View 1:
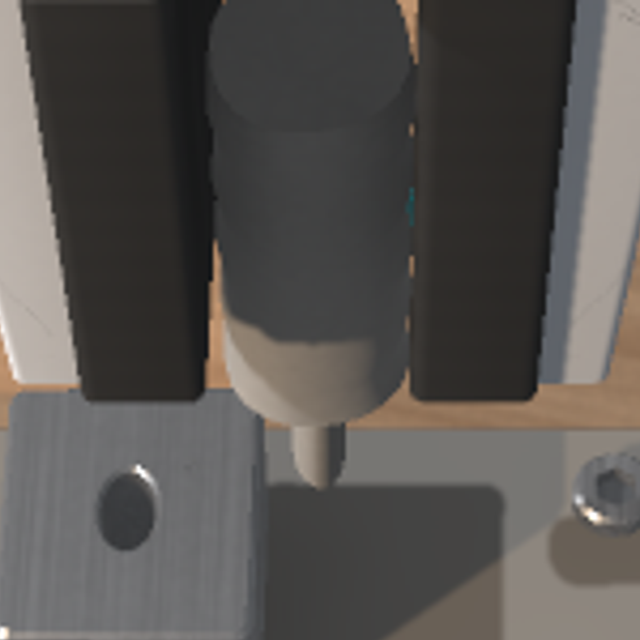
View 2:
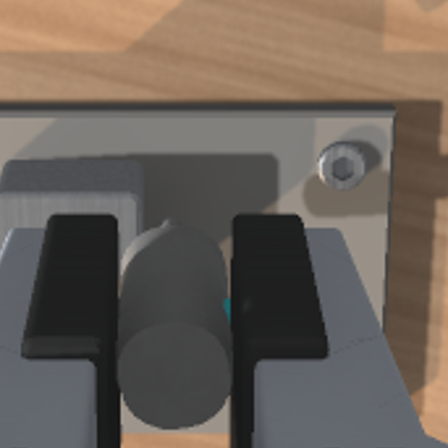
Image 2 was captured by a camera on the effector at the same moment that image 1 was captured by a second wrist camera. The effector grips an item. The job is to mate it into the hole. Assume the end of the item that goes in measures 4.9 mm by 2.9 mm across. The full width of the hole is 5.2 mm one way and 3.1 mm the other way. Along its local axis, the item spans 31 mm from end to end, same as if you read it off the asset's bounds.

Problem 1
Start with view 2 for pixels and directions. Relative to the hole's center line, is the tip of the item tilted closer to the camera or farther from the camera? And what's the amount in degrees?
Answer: 0°
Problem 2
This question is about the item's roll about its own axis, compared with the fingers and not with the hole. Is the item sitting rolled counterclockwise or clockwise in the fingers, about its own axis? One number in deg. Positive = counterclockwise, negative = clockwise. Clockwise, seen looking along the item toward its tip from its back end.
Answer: 8
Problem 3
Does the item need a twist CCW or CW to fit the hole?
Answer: It needs an 8° twist CW.
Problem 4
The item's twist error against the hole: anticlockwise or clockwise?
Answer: The twist error is anticlockwise.
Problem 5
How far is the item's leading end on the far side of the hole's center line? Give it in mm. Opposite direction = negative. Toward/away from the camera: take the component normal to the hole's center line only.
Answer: -4.5
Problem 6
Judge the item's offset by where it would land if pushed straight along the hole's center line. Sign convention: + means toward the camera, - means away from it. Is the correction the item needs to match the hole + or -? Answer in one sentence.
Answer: The correction is -.
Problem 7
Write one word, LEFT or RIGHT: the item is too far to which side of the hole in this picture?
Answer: RIGHT
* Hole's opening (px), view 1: (128, 508)
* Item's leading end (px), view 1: (319, 453)
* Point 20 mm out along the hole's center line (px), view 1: (95, 274)
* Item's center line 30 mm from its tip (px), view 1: (310, 63)
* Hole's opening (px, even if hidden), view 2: (68, 273)
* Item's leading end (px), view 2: (174, 240)
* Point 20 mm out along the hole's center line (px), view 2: (54, 358)
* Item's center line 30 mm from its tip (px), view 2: (174, 371)
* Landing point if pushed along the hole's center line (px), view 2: (174, 239)
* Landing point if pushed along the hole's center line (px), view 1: (319, 454)
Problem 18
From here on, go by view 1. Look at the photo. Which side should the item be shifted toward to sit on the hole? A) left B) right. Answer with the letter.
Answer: A
